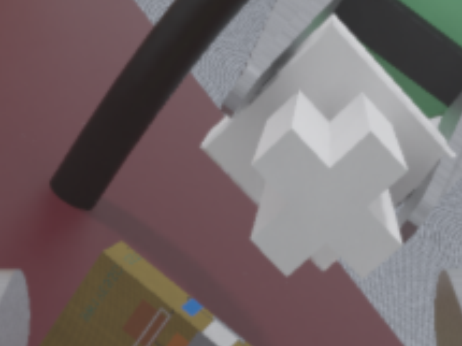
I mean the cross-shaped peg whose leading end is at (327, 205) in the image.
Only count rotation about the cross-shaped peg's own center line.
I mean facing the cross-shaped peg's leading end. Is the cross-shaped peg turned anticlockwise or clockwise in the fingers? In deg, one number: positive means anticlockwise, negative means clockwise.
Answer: -12

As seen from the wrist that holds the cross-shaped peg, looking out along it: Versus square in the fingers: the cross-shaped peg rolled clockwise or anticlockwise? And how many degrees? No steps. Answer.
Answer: Anticlockwise, 12 degrees

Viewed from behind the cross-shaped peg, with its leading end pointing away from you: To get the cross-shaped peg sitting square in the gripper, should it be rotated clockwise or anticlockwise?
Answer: Clockwise
